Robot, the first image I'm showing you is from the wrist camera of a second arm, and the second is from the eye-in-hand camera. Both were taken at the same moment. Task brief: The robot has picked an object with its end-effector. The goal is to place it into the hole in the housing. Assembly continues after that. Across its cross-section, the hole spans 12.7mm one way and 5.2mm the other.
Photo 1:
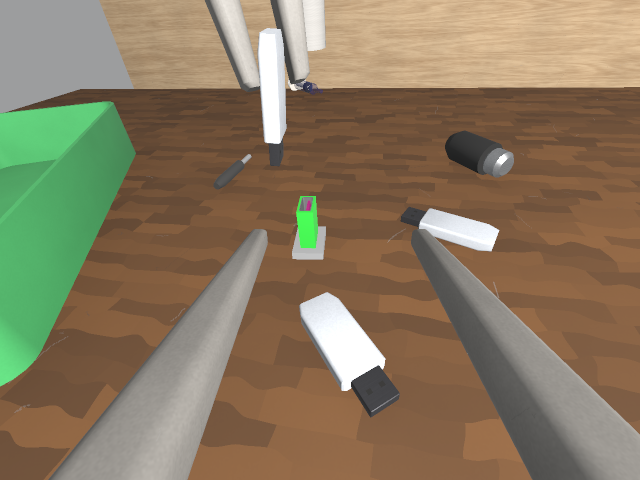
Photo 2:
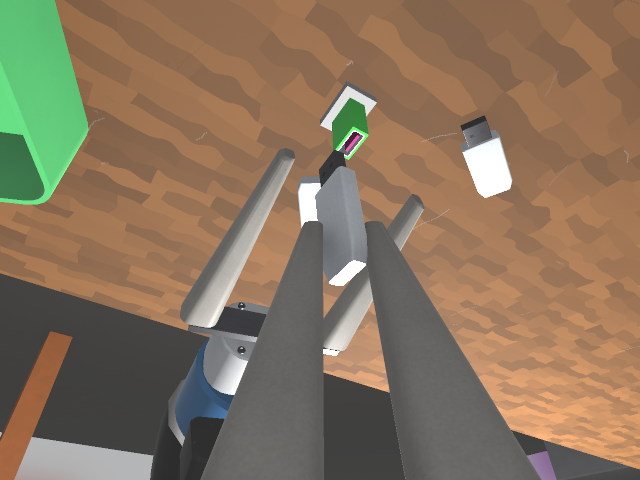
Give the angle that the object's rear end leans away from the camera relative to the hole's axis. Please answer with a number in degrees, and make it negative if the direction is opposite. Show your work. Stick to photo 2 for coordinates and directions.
If it were straight, the object would be seen about 39° from end-on
It's seen about 43° from end-on
Its rear end leans 43 - 39 = 4° further from the camera, so its leading end points nearer to the camera
=> 4
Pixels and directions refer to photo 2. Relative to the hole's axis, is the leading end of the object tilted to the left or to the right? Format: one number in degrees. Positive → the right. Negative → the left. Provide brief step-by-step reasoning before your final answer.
Leading end at [331, 161]
50 mm back along its center line: [346, 269]
If it were straight, that would be at [335, 263]
The difference has a component of 10.1 px to the right
At about 3.17 px/mm, that's 10.1 / 3.17 = 3.2 mm
Its rear end leans asin(3.2 / 50) = 4° that way, so its leading end points to the left
=> -4
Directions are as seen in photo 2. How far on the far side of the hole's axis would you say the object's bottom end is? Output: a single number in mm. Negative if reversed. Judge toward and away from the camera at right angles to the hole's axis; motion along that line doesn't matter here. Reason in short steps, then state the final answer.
Photo 2: leading end at [331, 161], hole at [350, 143]
Photo 1: leading end at [277, 160], hole at [306, 203]
Let g be the gap along the axis, d the offset away from photo 2's camera, and s the offset to the right in photo 2
s ≈ -8.6 mm
In photo 2 it looks 5.9 mm out along the axis: 0.6 g + 0.8 d + 0.03 s = 5.9
In photo 1 it looks 21.8 mm out along the axis: 0.85 g - 0.47 d + 0.24 s = 21.8
Solving: g = 22.9 mm, d = -9.4 mm
=> -9.4
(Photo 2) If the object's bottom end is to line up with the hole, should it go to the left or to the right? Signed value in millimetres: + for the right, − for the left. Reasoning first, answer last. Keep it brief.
Leading end at [331, 161], hole at [350, 143]
Gap along the axis ≈ 22.8 mm
Pushed straight in, it lands at [329, 127]
Its miss has a component of 20.0 px to the left
Scale that way ≈ 2.31 px/mm
Offset = 20.0 / 2.31 = 8.7 mm
=> 8.7
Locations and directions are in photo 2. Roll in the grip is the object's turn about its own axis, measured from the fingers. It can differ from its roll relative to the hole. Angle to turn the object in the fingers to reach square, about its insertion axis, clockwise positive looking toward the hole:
-31°
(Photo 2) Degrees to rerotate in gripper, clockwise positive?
-31°
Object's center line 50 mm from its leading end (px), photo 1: [270, 36]
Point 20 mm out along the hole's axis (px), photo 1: [302, 167]
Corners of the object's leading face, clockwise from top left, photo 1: [274, 154], [283, 155], [279, 166], [269, 165]
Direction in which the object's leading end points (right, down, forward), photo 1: [-0.05, 0.76, 0.65]
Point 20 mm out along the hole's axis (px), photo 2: [353, 173]
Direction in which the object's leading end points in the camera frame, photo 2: [-0.09, -0.80, 0.60]
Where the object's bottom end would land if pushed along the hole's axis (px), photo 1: [283, 201]
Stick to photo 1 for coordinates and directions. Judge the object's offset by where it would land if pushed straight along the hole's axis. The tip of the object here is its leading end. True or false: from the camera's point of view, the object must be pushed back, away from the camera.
False
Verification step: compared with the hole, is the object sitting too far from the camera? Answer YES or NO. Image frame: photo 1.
YES
